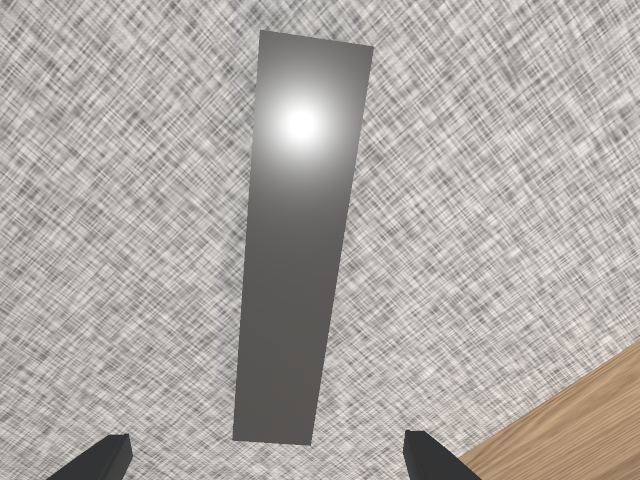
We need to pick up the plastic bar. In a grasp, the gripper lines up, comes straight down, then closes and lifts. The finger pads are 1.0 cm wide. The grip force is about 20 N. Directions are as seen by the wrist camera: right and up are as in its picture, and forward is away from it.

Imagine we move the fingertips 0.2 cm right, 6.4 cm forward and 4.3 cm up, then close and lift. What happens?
The fingers miss it, and close on air.

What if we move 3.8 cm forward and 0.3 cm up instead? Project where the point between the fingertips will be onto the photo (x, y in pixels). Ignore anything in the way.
(281, 388)

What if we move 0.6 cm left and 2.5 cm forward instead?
(261, 408)

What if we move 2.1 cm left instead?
(201, 442)

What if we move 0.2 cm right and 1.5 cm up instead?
(277, 393)
